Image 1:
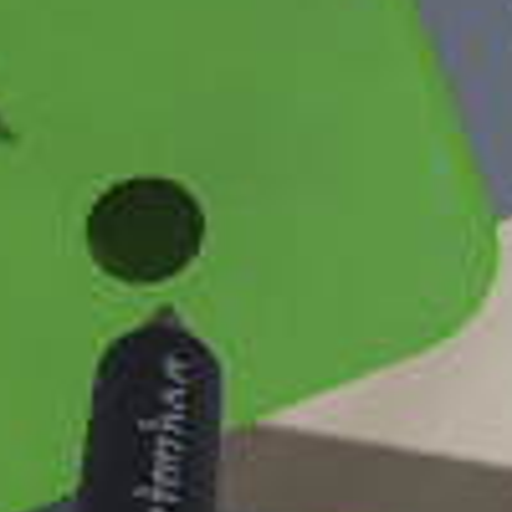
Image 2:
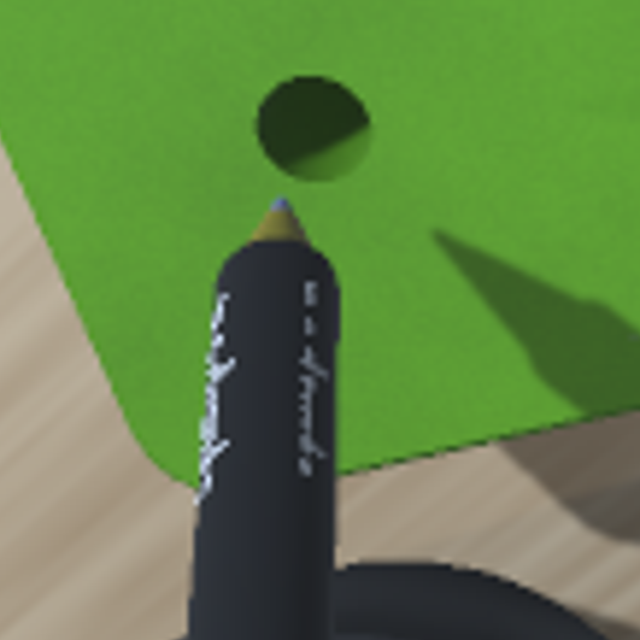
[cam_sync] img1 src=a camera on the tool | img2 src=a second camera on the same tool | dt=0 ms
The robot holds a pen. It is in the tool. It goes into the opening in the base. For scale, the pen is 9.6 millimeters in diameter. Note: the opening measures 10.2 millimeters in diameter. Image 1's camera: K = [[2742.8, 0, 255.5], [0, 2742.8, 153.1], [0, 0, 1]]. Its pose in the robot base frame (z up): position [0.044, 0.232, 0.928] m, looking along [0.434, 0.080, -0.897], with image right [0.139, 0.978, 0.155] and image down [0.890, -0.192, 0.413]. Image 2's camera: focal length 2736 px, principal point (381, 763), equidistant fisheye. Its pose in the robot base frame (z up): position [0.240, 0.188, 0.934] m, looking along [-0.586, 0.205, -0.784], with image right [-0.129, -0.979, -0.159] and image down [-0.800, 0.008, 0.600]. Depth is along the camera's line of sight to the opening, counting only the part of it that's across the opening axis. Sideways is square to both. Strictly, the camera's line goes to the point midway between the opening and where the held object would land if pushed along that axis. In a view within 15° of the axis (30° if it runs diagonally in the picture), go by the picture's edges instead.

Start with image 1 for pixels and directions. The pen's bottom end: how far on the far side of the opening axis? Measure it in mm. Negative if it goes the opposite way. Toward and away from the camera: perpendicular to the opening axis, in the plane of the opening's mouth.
-0.1
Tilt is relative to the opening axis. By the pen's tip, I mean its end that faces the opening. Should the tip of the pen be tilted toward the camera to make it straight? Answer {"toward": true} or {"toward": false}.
{"toward": true}
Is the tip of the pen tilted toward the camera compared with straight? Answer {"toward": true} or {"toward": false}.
{"toward": false}
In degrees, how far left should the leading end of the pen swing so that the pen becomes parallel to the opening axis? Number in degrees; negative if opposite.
8.3
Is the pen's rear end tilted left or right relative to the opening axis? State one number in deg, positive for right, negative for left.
-8.3
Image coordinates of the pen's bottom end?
(166, 309)
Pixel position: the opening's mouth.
(144, 230)
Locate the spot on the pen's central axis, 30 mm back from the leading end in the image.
(148, 484)
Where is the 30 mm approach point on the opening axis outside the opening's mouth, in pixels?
(192, 407)
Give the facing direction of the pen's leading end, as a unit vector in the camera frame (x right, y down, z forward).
[0.01, -0.35, 0.94]
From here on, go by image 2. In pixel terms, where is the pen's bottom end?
(282, 201)
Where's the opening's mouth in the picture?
(313, 129)
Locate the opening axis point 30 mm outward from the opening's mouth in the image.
(243, 287)
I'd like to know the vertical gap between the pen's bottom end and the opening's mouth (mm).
14.4 mm
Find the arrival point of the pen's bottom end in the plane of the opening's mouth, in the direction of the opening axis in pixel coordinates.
(313, 130)
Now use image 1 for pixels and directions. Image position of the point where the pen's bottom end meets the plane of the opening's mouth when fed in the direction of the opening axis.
(144, 229)
